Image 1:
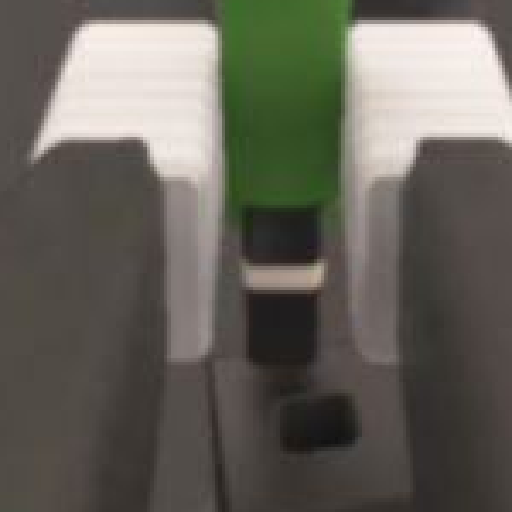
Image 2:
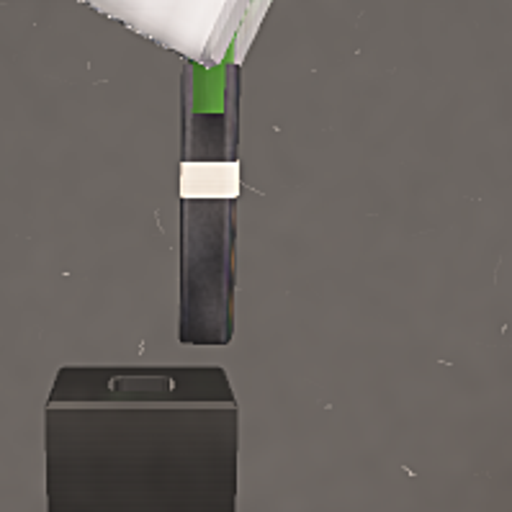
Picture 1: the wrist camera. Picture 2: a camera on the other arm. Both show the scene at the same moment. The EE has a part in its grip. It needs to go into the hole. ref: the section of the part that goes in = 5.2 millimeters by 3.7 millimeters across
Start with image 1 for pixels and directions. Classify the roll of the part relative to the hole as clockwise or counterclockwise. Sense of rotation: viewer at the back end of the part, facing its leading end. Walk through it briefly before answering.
Across its leading end, its midline runs from (246, 345) to (318, 345)
Matched to the hole, that would run from (246, 349) to (318, 341)
So it's rolled about 7° clockwise
=> Clockwise

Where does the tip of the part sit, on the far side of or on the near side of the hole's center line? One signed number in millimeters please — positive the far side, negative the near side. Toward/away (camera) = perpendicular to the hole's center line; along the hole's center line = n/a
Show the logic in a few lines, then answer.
Image 1: leading end at (282, 345), hole at (317, 422)
Image 2: leading end at (206, 339), hole at (141, 383)
Let g be the gap along the axis, d the offset away from image 1's camera, and s the offset to the right in image 1
s ≈ -2.5 mm
In image 1 it looks 5.2 mm out along the axis: 0.5 g + 0.87 d + 0.02 s = 5.2
In image 2 it looks 3.2 mm out along the axis: 0.98 g - 0.03 d - 0.18 s = 3.2
Solving: g = 2.9 mm, d = 4.3 mm
=> 4.3

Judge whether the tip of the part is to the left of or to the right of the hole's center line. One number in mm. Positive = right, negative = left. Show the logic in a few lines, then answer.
Leading end at (282, 345), hole at (317, 422)
Gap along the axis ≈ 2.9 mm
Pushed straight in, it lands at (282, 367)
Its miss has a component of 35.2 px left
Scale that way ≈ 13.95 px/mm
Offset = 35.2 / 13.95 = 2.5 mm
=> -2.5

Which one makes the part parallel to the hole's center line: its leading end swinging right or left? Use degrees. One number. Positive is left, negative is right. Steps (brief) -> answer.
Leading end at (282, 345)
30 mm back along its center line: (282, 62)
If it were straight, that would be at (282, 62)
The difference has a component of 0.0 px right
At about 17.22 px/mm, that's 0.0 / 17.22 = 0.0 mm
Its back end leans asin(0.0 / 30) = 0° that way
=> 0
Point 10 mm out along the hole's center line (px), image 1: (319, 345)
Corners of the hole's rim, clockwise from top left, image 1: (273, 400), (352, 391), (362, 444), (280, 454)
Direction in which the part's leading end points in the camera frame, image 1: [-0.01, 0.70, 0.71]
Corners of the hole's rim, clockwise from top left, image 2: (113, 376), (170, 376), (171, 390), (111, 390)
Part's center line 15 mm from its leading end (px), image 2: (210, 116)
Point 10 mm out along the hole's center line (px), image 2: (141, 238)
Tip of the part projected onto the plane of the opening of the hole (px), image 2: (205, 378)

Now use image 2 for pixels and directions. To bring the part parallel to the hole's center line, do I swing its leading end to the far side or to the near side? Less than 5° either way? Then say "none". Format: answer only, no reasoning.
none
